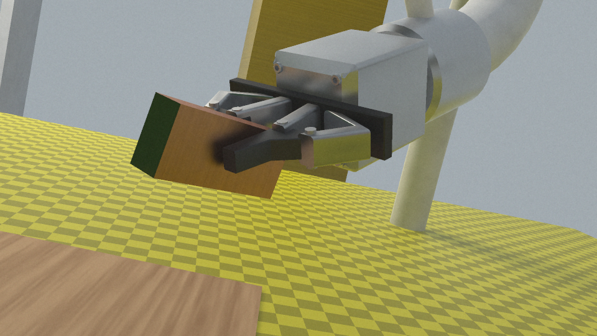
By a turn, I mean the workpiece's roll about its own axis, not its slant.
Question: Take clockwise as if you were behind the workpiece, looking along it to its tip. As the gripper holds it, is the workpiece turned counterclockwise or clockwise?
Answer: Counterclockwise
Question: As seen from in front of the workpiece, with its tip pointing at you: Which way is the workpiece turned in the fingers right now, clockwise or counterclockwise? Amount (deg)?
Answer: 5.8 degrees clockwise
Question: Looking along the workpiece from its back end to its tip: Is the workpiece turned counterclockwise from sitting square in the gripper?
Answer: Yes
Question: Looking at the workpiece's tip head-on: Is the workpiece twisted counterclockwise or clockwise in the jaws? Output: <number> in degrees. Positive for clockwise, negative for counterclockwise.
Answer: +5.8
